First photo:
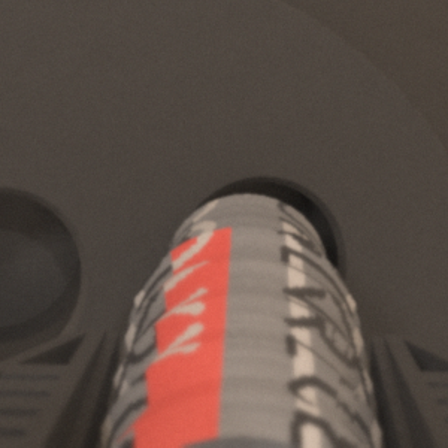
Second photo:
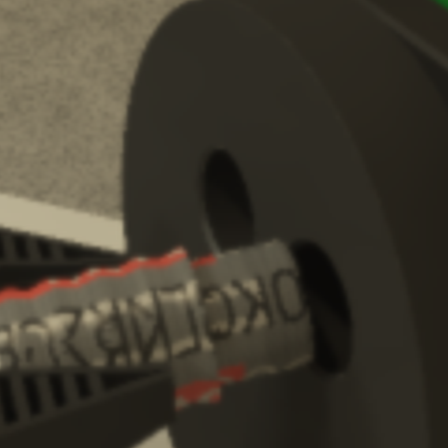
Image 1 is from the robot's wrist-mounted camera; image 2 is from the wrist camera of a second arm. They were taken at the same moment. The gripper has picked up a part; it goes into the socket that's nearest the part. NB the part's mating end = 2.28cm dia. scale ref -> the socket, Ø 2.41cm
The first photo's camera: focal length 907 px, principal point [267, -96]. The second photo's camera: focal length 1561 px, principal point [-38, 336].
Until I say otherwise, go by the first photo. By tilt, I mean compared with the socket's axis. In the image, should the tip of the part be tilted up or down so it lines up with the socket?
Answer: down
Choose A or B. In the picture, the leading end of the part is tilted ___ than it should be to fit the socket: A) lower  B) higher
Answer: B
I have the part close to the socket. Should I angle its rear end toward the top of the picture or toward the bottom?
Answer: Top
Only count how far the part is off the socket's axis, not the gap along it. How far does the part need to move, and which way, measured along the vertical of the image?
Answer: 0.9 mm toward the bottom
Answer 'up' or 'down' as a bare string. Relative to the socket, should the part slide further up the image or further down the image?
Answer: down
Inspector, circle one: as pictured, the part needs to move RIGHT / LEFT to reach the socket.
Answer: Right
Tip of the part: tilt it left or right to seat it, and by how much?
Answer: Left by 12°
